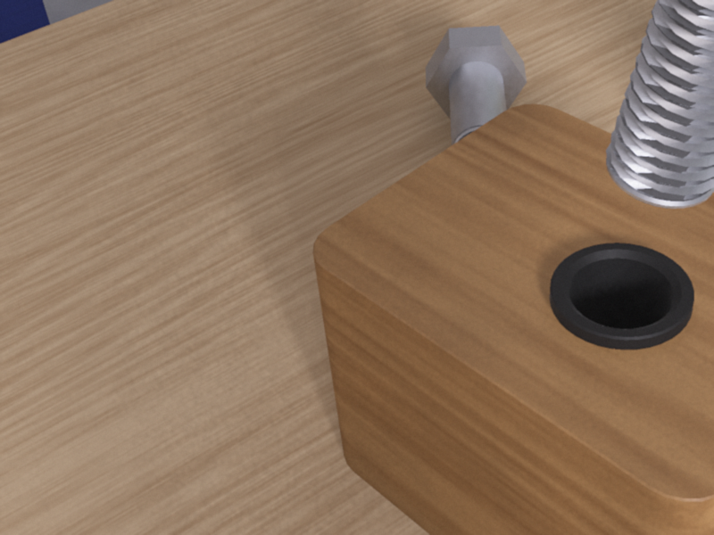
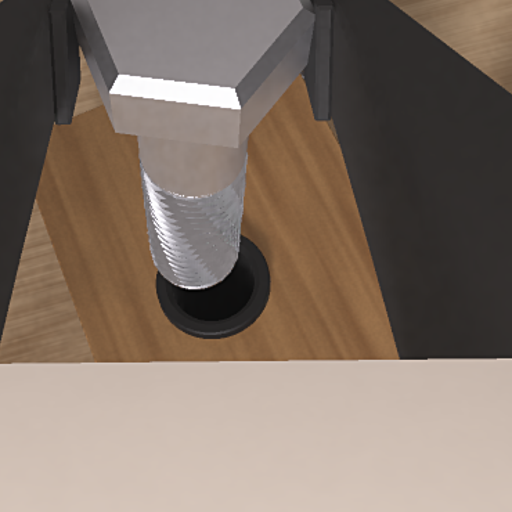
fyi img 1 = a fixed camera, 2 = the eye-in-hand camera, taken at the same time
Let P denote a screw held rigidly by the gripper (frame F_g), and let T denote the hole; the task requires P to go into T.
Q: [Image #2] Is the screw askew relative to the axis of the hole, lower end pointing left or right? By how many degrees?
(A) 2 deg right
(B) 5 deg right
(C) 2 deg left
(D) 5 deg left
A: D

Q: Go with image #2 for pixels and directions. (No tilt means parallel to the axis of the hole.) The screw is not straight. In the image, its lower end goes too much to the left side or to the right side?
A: left

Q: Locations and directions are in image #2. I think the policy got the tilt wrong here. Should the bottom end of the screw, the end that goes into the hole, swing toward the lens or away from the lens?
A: toward

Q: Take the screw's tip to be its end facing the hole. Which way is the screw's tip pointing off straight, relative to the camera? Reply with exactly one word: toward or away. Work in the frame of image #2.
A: away

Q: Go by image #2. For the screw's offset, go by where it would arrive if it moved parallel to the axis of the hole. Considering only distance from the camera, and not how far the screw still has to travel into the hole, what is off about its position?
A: It is too close to the camera

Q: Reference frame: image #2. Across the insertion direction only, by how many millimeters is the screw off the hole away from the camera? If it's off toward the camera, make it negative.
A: -7.3 mm

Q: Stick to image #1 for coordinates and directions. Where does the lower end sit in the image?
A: x=659, y=172

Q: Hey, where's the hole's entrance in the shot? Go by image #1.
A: x=621, y=287

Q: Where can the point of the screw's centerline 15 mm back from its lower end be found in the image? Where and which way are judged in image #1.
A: x=685, y=104

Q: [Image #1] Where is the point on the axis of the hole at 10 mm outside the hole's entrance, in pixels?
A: x=625, y=250

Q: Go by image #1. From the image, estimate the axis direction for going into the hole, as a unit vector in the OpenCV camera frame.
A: [0.09, 0.74, 0.67]

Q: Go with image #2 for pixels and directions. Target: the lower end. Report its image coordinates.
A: x=194, y=247

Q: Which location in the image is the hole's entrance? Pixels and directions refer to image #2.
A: x=212, y=279

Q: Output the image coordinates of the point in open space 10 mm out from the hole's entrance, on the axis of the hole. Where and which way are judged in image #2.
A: x=207, y=262

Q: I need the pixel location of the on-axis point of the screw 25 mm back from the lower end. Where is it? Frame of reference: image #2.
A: x=194, y=209

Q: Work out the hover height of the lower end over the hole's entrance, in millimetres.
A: 34.1

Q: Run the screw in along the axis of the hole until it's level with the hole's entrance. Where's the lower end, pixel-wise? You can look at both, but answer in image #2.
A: x=212, y=308

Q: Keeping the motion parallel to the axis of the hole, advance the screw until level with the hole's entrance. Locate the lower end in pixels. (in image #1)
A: x=641, y=311
